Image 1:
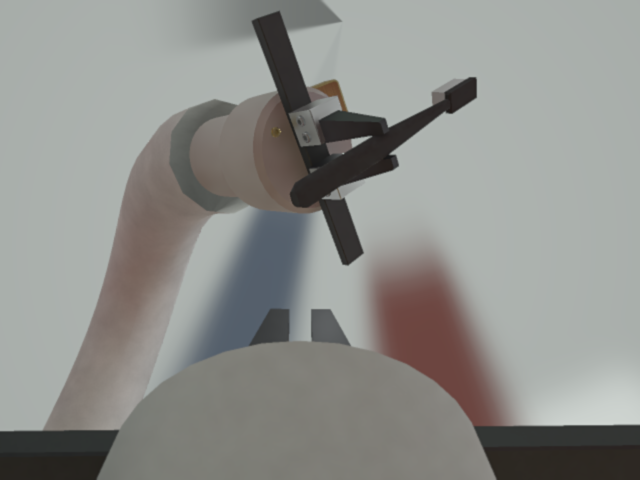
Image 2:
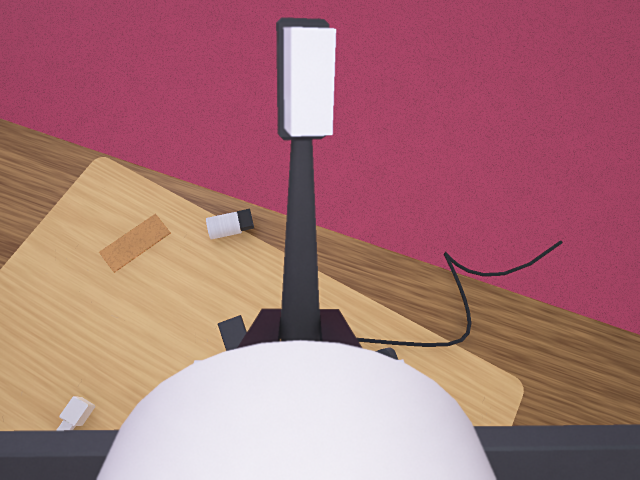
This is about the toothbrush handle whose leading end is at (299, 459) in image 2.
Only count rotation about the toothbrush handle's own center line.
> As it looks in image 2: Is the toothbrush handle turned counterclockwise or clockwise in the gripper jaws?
Counterclockwise
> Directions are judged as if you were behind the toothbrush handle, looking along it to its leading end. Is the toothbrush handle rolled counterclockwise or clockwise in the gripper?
Counterclockwise
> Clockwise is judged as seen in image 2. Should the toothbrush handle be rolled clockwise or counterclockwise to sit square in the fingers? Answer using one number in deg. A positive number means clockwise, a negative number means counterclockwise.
12
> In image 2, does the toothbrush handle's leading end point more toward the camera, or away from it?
Away
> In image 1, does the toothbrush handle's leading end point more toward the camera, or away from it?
Toward
